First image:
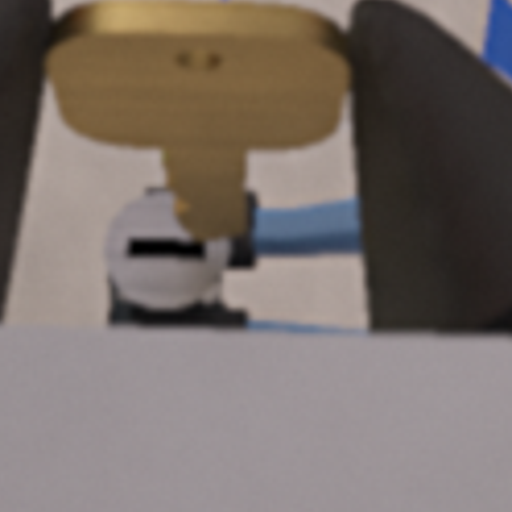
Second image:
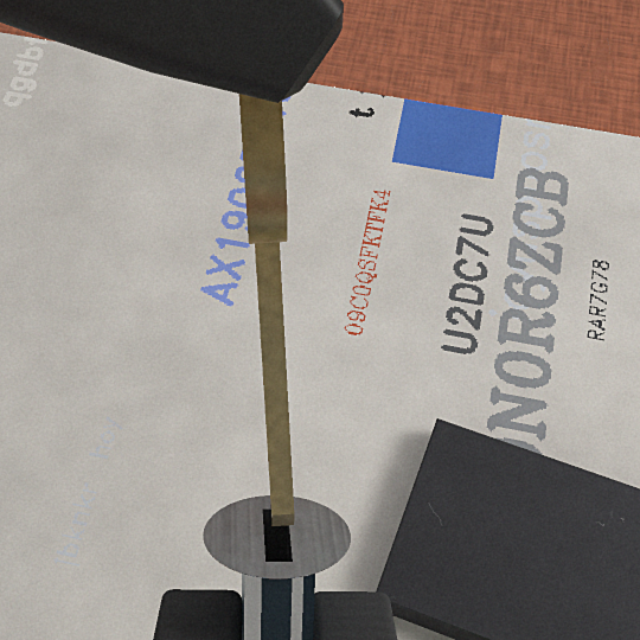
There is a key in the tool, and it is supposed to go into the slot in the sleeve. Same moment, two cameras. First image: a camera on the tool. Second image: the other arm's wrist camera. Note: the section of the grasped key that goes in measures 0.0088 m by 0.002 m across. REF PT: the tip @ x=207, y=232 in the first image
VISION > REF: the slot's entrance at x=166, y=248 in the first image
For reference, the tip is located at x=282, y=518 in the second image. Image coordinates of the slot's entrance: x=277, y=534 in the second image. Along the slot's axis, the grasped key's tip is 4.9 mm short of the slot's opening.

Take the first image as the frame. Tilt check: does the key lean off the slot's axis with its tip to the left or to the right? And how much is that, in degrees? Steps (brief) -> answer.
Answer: Tip at x=207, y=232
50 mm back along its center line: x=198, y=42
If it were straight, that would be at x=221, y=7
The difference has a component of 21.4 px to the left
At about 11.9 px/mm, that's 21.4 / 11.9 = 1.8 mm
Its tail end leans asin(1.8 / 50) = 2° that way, so its tip points to the right
Answer: 2° right
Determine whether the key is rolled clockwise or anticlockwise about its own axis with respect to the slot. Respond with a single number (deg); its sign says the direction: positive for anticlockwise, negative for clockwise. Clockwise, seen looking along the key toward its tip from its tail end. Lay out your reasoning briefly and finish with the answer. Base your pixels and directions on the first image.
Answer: Across its tip, its midline runs from x=195, y=231 to x=218, y=232
Matched to the slot, that would run from x=195, y=231 to x=218, y=232
So it's rolled about 0°
Answer: 0
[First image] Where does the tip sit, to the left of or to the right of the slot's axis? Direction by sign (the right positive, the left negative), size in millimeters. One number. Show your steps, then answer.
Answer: Tip at x=207, y=232, slot at x=166, y=248
Gap along the axis ≈ 4.9 mm
Pushed straight in, it lands at x=206, y=247
Its miss has a component of 39.5 px to the right
Scale that way ≈ 8.48 px/mm
Offset = 39.5 / 8.48 = 4.7 mm
Answer: 4.7
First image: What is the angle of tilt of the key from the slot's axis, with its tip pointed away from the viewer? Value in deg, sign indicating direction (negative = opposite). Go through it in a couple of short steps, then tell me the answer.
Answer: If it were straight, the key would be seen about 22° from end-on
It's seen about 18° from end-on
Its tail end leans 22 - 18 = 4° toward the viewer, so its tip points away from the viewer
Answer: 4
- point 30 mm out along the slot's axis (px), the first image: x=166, y=136
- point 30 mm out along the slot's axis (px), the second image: x=282, y=250
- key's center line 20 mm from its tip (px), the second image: x=271, y=320
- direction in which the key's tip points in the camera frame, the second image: [0.05, 0.94, 0.34]
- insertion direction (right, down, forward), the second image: [-0.02, 0.93, 0.37]
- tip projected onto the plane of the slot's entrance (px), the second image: x=281, y=562
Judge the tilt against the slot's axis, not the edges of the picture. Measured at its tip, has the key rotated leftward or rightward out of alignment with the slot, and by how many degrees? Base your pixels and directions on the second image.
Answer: Rightward, 4°
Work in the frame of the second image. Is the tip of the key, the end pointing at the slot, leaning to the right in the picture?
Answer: Yes
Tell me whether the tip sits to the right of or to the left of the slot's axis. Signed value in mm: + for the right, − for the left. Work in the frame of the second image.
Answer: 0.5
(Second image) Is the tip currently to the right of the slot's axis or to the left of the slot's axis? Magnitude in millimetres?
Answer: 0.5 mm right
